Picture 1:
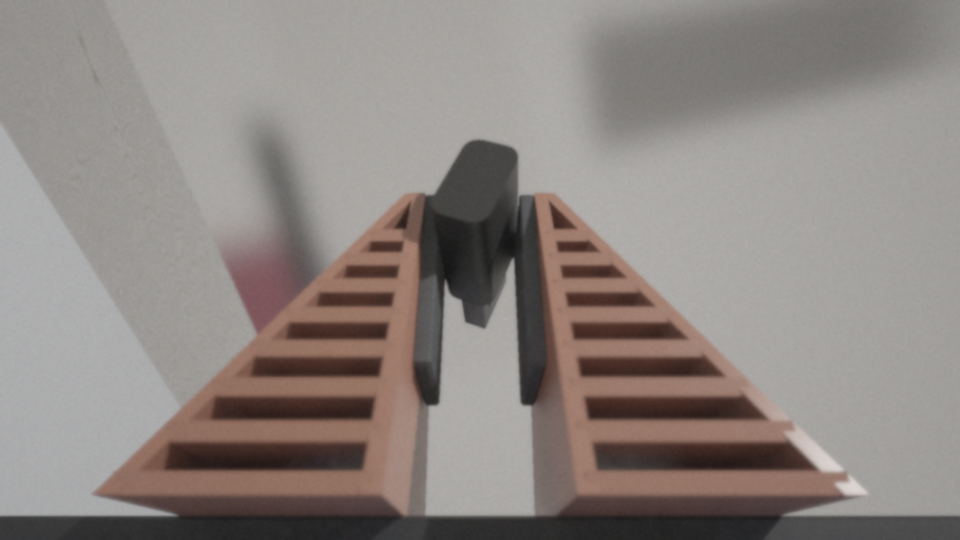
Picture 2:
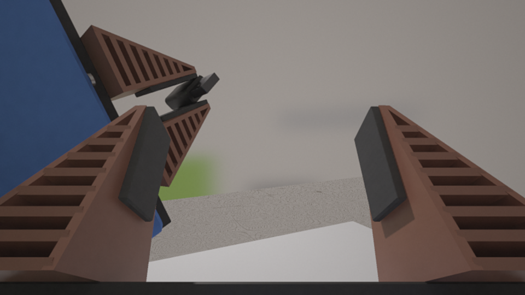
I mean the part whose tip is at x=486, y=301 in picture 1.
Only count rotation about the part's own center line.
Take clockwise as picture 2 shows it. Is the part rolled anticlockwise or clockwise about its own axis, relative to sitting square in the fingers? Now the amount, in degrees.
22 degrees anticlockwise

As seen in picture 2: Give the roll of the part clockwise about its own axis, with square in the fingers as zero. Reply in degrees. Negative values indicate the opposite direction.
-22

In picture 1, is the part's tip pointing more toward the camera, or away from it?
away
